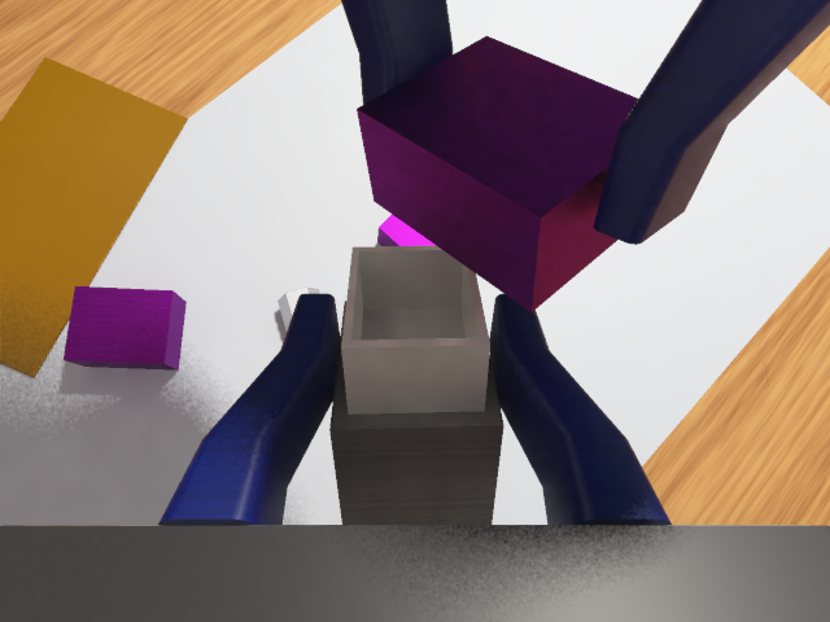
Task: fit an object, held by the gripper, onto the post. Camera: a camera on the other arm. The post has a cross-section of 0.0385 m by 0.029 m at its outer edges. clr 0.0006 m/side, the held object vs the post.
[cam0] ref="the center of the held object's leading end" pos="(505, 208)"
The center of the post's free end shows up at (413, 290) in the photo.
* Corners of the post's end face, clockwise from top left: (352, 247), (470, 244), (490, 344), (341, 348)
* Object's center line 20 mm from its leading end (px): (508, 124)
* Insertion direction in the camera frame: [0.01, 0.80, 0.60]
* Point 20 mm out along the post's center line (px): (412, 208)
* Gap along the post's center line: 18 mm
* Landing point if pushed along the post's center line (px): (498, 281)
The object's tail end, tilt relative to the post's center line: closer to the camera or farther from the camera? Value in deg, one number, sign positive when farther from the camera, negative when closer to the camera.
-15
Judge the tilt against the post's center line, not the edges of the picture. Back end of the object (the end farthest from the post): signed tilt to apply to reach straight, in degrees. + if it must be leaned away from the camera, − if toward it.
15°
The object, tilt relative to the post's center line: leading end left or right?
Right
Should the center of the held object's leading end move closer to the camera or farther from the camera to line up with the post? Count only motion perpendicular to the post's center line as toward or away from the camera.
Closer
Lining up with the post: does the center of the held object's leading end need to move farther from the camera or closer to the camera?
Closer
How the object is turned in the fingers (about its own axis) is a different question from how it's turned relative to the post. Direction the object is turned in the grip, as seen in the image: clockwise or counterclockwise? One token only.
clockwise
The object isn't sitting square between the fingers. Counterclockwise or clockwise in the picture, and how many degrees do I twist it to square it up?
Counterclockwise, 5°
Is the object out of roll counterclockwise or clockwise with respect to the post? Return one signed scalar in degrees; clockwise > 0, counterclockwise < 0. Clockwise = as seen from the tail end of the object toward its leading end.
-40
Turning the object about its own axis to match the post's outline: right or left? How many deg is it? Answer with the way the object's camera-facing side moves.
Left, 40°
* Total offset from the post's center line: 19 mm
